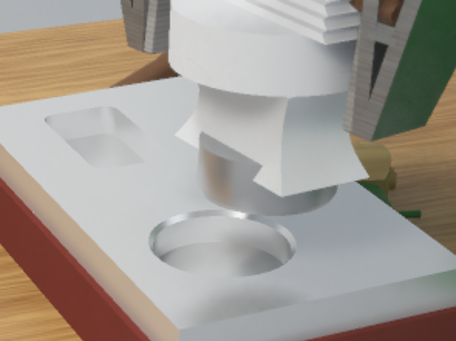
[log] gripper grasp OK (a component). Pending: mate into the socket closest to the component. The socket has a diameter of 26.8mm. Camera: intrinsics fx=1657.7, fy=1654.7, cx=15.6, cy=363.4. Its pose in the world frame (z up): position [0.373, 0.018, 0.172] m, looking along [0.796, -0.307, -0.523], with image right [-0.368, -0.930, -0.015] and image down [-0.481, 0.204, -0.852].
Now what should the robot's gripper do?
Swing the component's rear end 3 deg to the near side, pivoting on its tip. Shift the component 0.77 cm left and 0.54 cm to the far side. Then guide it straight in.
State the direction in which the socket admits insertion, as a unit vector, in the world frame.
[0.00, 0.00, -1.00]
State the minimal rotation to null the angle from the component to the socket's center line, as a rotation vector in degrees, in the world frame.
[-2, -3, 0]
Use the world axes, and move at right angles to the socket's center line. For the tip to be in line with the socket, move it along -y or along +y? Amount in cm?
+y, 0.40 cm
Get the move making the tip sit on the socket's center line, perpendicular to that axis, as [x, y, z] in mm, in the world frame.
[8.5, 4.0, 0.0]
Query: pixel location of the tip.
(266, 189)
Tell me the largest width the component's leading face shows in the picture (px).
134 px
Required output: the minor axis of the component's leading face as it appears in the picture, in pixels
50 px
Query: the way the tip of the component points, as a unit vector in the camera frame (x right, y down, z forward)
[0.01, 0.88, 0.47]
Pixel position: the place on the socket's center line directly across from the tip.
(225, 175)
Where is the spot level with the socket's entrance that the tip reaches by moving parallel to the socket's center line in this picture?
(261, 257)
